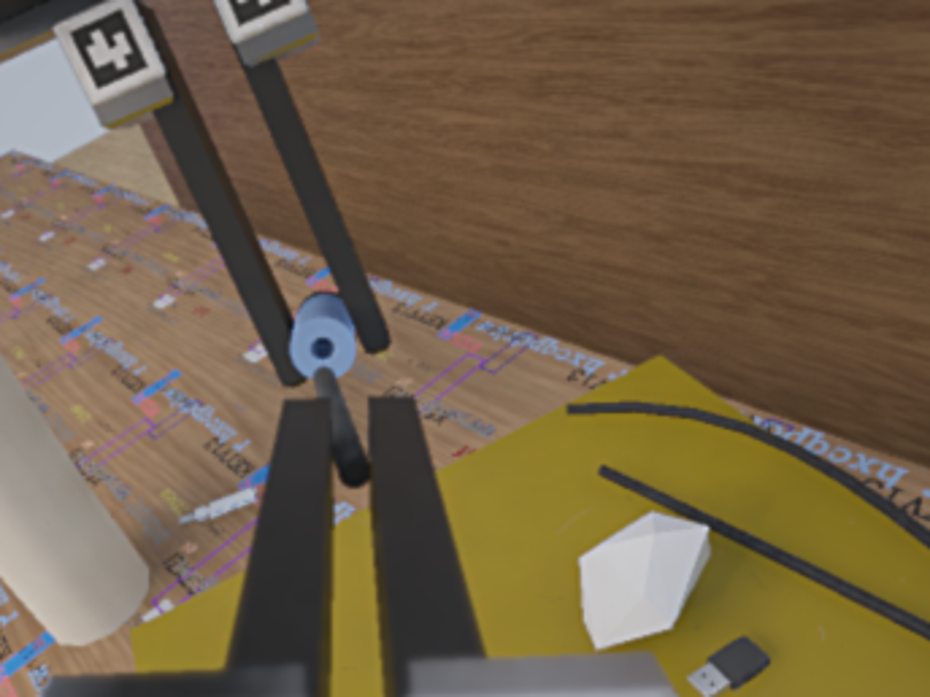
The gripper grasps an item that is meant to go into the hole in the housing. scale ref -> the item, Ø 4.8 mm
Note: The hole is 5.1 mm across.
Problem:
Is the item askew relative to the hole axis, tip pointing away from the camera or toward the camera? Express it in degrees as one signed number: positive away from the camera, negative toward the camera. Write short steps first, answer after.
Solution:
If it were straight, the item would be seen about 17° from end-on
It's seen about 14° from end-on
Its rear end leans 17 - 14 = 3° toward the camera, so its tip points away from the camera
=> 3

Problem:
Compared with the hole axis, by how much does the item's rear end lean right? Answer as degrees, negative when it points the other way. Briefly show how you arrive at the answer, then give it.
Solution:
Tip at (323, 377)
50 mm back along its center line: (348, 452)
If it were straight, that would be at (317, 472)
The difference has a component of 29.2 px right
At about 6.69 px/mm, that's 29.2 / 6.69 = 4.4 mm
Its rear end leans asin(4.4 / 50) = 5° that way, so its tip points left
=> 5

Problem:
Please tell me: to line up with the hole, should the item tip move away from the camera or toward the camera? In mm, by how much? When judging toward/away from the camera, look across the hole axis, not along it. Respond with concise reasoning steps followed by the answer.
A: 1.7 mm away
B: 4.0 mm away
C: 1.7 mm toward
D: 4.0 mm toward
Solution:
Tip at (323, 377), hole at (323, 349)
Gap along the axis ≈ 15.7 mm
Pushed straight in, it lands at (325, 357)
Its miss has a component of 7.5 px away from the camera
Scale that way ≈ 4.34 px/mm
Offset = 7.5 / 4.34 = 1.7 mm
=> C
